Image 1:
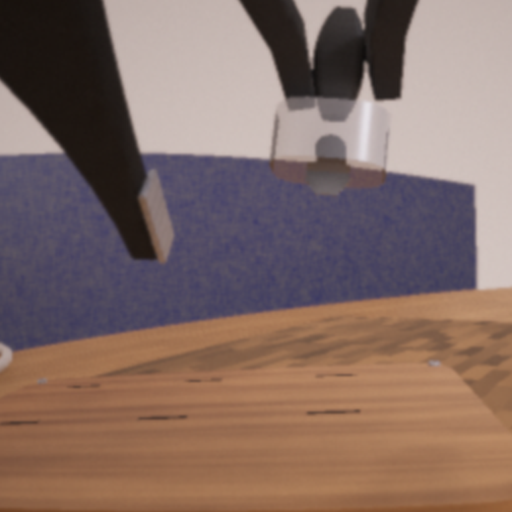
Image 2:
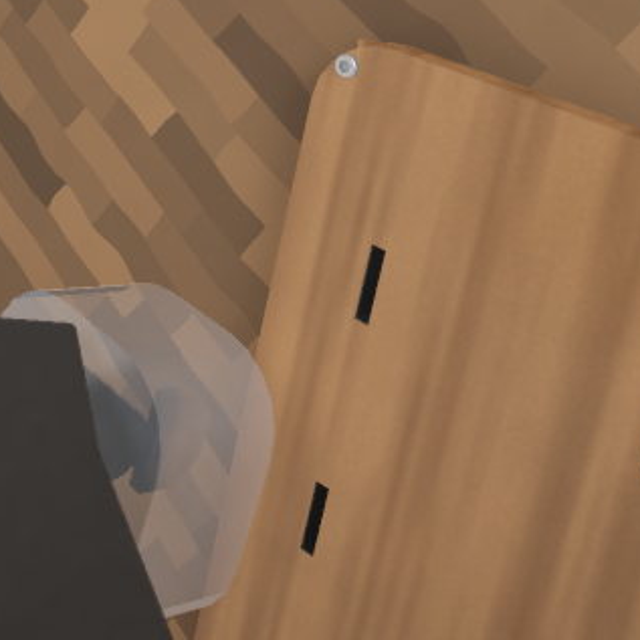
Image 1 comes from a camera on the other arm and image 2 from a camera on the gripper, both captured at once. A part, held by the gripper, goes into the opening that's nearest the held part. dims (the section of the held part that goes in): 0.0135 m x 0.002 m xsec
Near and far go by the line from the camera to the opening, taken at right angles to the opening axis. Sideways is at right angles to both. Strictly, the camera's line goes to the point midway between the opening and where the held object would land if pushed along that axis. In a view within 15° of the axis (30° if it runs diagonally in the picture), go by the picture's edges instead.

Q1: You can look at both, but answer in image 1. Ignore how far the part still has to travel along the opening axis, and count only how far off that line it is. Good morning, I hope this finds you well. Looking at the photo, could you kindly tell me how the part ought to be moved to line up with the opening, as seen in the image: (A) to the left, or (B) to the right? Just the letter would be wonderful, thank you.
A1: B
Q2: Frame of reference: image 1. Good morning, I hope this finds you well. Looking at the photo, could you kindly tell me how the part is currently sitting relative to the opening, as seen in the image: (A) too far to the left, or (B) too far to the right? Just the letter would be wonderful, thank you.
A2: A
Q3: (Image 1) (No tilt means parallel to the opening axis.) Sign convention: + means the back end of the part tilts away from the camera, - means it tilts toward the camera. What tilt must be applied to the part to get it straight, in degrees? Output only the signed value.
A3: -9
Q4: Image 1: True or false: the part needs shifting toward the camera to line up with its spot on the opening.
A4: False
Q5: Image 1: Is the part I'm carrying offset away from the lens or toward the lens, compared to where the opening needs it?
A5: It's offset toward the lens.
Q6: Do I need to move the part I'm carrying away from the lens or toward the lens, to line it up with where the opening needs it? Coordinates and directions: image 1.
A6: I need to move it away from the lens.
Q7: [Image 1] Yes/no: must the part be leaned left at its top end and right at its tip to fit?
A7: yes
